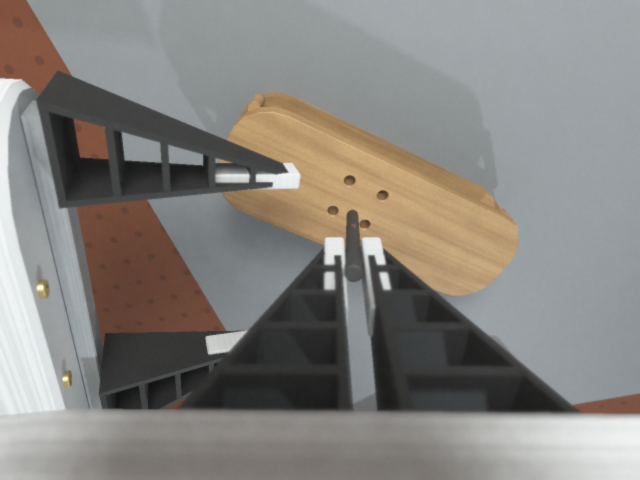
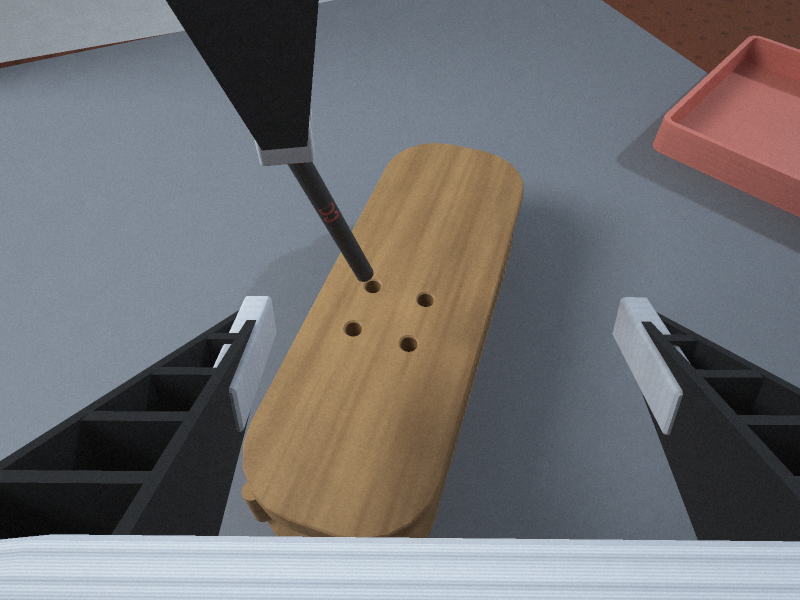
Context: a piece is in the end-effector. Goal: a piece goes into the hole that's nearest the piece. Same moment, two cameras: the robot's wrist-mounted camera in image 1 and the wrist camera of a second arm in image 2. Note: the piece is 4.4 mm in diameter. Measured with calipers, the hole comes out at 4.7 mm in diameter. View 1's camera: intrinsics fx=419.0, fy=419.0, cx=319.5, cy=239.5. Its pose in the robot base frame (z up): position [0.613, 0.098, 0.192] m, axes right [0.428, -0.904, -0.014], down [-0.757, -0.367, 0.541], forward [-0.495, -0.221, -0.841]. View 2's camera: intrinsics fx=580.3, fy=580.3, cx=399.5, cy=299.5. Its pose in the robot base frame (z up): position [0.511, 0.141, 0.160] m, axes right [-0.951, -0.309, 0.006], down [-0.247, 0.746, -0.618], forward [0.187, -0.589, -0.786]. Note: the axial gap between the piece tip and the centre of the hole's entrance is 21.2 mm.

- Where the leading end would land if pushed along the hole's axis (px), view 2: [368, 325]

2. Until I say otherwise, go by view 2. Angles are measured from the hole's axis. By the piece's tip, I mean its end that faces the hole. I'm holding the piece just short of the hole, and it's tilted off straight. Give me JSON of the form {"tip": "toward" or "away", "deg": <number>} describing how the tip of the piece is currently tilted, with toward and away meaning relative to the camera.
{"tip": "away", "deg": 3.7}

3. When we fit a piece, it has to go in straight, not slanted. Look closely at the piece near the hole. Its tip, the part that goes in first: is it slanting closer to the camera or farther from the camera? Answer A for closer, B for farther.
B
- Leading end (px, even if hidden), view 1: [352, 215]
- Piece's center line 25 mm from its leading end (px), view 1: [352, 231]
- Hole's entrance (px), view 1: [349, 181]
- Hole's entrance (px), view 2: [353, 328]
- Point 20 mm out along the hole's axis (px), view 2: [348, 281]

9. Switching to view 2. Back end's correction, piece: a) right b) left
a

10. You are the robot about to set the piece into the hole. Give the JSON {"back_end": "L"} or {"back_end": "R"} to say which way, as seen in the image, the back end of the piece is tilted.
{"back_end": "L"}
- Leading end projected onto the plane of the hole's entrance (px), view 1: [349, 190]

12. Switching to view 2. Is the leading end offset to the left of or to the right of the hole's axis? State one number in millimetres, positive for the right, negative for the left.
4

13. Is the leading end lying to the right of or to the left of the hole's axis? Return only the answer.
Right
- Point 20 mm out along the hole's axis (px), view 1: [351, 203]
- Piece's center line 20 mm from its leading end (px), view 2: [336, 224]
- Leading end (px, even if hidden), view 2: [365, 275]
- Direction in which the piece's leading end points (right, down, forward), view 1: [0.07, -0.27, 0.96]
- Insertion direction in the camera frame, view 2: [-0.01, 0.62, 0.79]
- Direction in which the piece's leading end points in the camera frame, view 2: [0.28, 0.52, 0.81]
